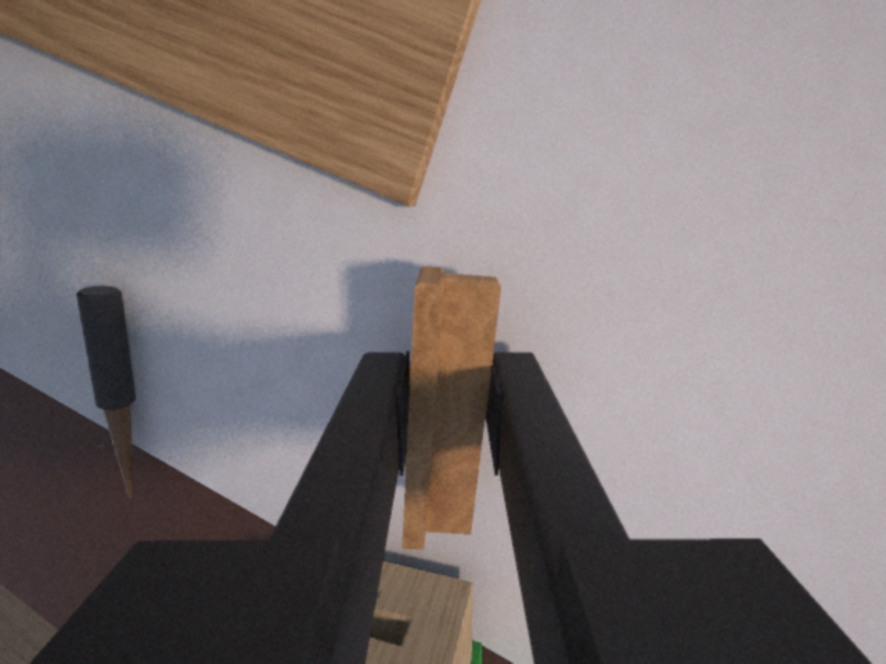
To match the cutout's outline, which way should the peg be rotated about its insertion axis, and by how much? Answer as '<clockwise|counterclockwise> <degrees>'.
clockwise 15

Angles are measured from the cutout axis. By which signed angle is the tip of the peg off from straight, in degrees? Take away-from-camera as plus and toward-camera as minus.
+2°

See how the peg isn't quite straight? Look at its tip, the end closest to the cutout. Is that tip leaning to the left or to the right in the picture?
Left

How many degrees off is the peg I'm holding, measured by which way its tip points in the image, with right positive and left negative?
-4°

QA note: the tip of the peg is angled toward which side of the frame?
Left

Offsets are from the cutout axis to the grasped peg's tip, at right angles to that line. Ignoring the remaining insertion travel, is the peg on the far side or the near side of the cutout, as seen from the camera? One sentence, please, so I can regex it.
It is on the far side.

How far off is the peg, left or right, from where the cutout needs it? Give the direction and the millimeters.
20.4 mm right

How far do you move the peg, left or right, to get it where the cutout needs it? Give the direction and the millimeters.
20.4 mm left
